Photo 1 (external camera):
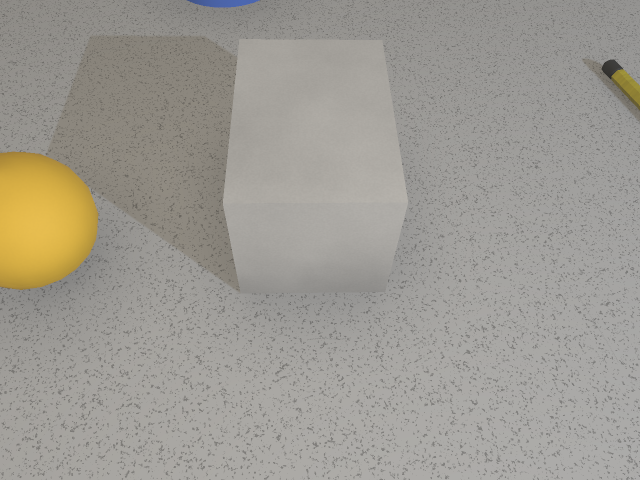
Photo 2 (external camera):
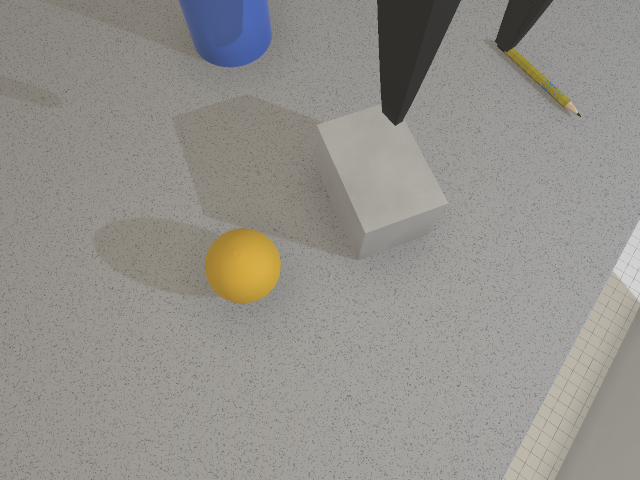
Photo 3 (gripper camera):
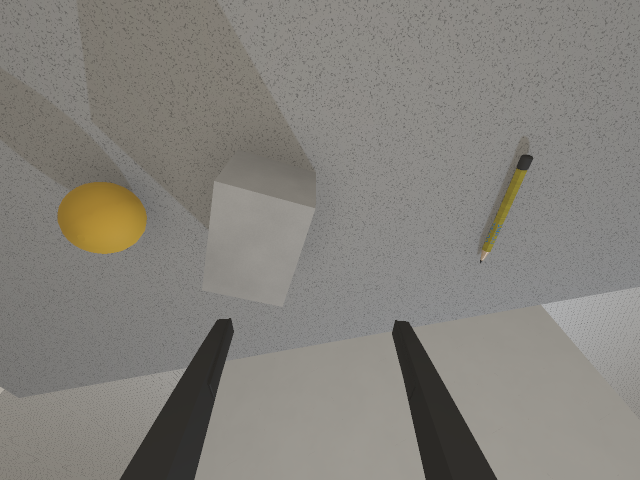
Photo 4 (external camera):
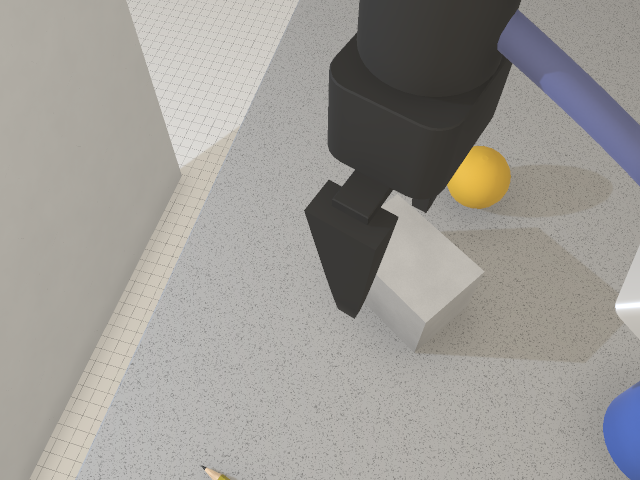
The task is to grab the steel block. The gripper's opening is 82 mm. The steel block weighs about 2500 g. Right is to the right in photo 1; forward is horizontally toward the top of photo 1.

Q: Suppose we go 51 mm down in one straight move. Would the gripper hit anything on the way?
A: No
